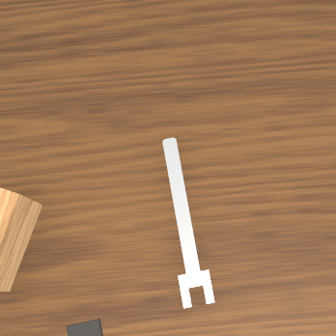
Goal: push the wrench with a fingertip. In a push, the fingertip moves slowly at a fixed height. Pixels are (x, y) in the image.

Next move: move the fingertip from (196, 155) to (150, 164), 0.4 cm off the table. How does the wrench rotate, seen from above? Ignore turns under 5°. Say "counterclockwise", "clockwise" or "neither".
counterclockwise
